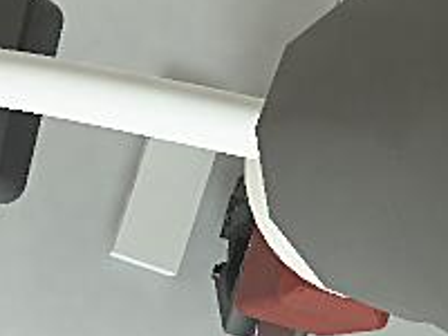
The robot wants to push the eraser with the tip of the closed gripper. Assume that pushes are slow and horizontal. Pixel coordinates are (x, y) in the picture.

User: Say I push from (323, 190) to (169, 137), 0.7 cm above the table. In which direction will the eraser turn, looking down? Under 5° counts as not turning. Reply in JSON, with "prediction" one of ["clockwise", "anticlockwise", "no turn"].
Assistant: {"prediction": "anticlockwise"}
